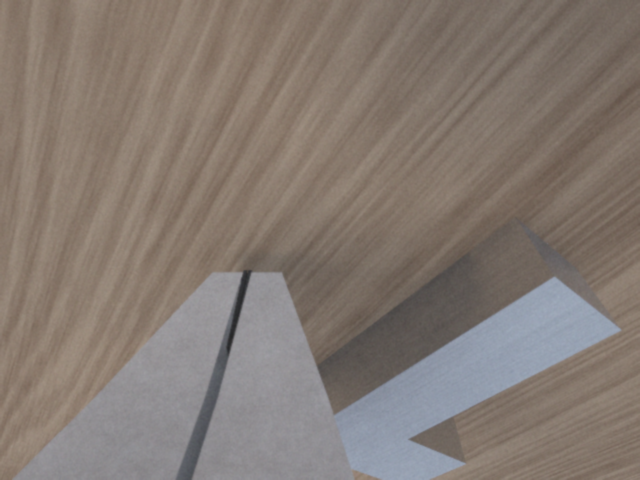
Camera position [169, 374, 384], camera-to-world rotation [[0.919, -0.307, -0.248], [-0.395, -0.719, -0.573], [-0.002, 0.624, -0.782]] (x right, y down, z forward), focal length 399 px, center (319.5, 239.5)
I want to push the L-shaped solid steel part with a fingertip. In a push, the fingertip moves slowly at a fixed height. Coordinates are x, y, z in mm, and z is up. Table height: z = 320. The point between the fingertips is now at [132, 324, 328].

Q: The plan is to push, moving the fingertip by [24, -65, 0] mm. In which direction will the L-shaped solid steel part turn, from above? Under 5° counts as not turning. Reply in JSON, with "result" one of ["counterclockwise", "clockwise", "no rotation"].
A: {"result": "counterclockwise"}
